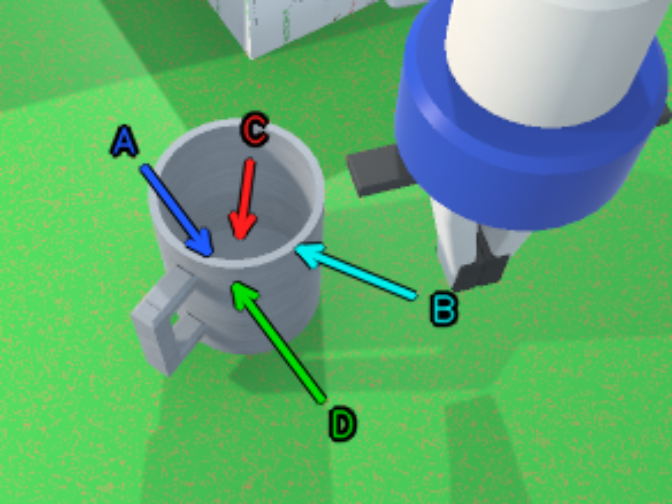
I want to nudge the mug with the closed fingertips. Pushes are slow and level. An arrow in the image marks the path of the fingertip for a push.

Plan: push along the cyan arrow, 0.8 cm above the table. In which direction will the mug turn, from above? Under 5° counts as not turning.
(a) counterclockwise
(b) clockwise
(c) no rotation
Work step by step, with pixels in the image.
The push goes from (412, 296) to (300, 249).
In the image, it goes mostly left.
The center of mass is at (234, 259). Projected to the push's height, it's at (237, 288).
The push's line passes above the center of mass.
Pushing left, above the center of mass, turns it counterclockwise.
Answer: a
